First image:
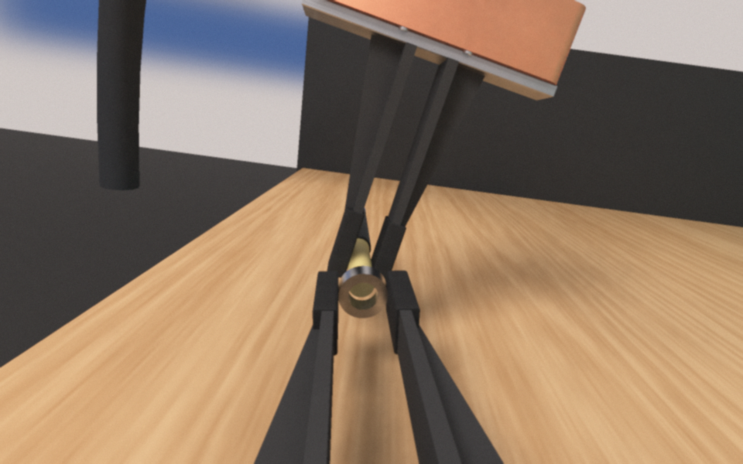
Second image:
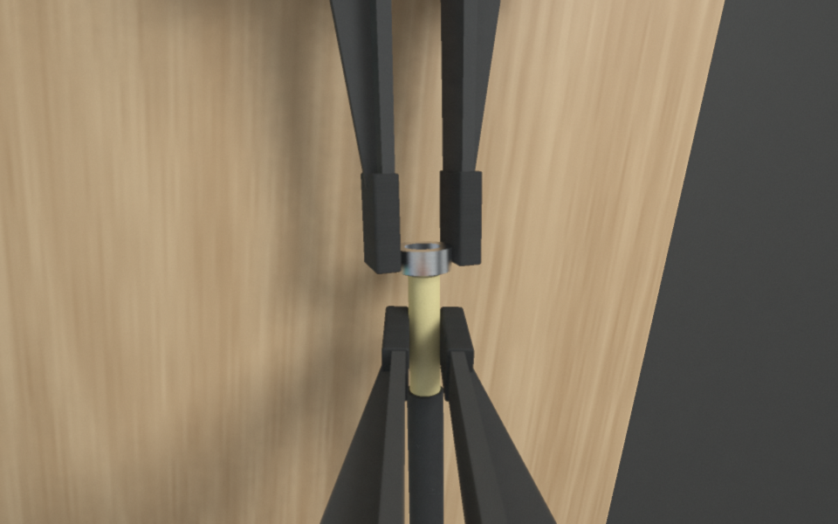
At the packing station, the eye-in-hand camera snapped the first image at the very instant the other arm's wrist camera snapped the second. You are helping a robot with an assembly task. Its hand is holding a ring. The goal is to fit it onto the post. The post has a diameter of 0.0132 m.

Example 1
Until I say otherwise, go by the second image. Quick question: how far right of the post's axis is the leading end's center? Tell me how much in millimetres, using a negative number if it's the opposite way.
-0.4

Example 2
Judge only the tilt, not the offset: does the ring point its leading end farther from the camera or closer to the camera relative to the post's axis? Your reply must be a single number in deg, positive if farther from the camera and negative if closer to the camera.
0
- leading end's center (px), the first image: [362, 287]
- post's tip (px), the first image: [361, 285]
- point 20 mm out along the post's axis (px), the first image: [362, 305]
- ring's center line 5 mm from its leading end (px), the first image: [362, 291]
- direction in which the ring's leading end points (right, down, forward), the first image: [-0.06, -0.33, 0.94]
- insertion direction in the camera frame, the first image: [-0.06, -0.33, 0.94]
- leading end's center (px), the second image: [422, 269]
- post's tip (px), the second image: [423, 274]
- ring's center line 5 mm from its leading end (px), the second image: [422, 257]
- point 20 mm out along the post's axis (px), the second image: [423, 226]
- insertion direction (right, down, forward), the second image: [0.01, 0.98, 0.22]
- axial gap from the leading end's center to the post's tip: 2.0 mm
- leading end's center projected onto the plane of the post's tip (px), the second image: [422, 274]
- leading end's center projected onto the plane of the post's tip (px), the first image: [362, 285]

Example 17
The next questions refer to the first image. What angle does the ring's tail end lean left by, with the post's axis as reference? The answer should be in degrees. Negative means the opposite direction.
0
